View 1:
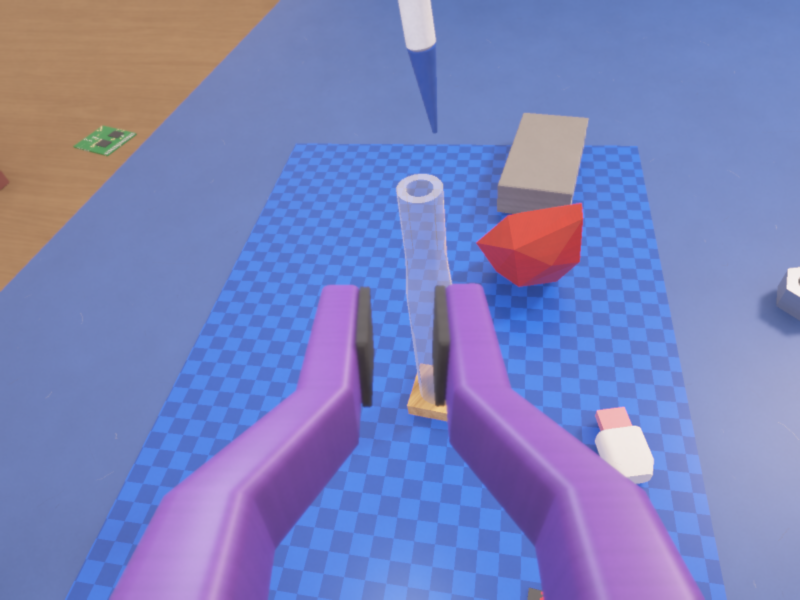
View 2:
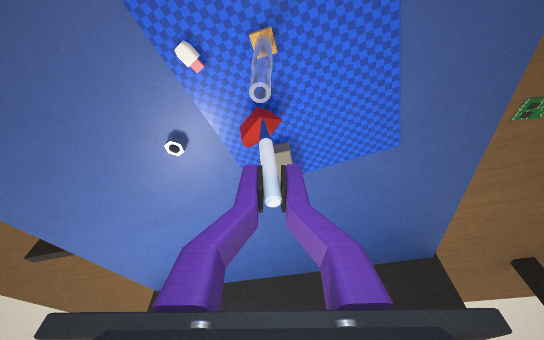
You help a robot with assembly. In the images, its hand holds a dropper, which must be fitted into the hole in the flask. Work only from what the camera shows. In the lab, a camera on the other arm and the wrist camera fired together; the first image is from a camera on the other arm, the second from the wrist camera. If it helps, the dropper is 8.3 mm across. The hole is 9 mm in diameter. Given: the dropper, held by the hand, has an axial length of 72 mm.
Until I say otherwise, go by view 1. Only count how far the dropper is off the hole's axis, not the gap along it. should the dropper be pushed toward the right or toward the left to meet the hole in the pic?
toward the left
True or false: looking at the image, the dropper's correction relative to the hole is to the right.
False
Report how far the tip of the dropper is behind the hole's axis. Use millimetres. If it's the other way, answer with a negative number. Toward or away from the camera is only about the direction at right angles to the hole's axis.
12.5
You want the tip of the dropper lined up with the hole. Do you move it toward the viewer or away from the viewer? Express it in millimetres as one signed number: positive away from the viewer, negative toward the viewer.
-12.5
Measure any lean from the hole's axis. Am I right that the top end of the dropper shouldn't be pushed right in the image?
No
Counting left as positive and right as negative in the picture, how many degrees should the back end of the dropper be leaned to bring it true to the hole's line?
-5°
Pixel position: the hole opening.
(419, 188)
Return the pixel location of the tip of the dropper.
(435, 132)
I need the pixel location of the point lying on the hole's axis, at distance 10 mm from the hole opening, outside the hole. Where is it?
(417, 161)
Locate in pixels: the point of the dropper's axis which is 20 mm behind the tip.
(425, 70)
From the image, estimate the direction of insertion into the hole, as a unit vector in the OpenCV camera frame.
[0.10, 0.66, 0.75]
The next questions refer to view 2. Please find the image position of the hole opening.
(260, 93)
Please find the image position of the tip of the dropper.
(262, 119)
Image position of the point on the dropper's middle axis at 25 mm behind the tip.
(265, 141)
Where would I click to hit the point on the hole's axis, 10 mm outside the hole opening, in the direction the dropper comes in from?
(259, 99)
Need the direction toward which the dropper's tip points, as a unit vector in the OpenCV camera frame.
[-0.10, -0.69, 0.72]
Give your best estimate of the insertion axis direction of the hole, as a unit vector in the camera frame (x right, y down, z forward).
[-0.01, -0.70, 0.71]
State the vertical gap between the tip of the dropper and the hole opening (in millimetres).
11.7 mm
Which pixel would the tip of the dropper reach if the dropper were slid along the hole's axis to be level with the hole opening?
(262, 111)
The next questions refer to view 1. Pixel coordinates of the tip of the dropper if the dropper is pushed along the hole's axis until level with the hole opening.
(437, 163)
